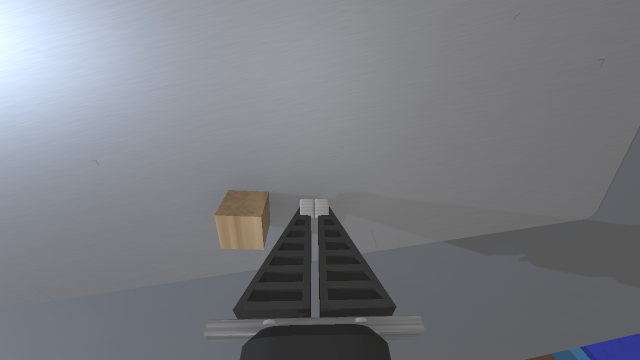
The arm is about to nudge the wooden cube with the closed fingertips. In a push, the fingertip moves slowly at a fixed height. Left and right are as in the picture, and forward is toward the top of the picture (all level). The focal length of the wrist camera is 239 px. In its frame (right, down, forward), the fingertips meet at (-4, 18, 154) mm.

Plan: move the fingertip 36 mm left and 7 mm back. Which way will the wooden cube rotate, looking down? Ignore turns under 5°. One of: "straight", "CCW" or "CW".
straight

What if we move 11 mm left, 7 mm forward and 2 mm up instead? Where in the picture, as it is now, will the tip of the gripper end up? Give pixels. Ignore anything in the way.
(296, 200)

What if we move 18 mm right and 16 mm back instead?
(340, 226)
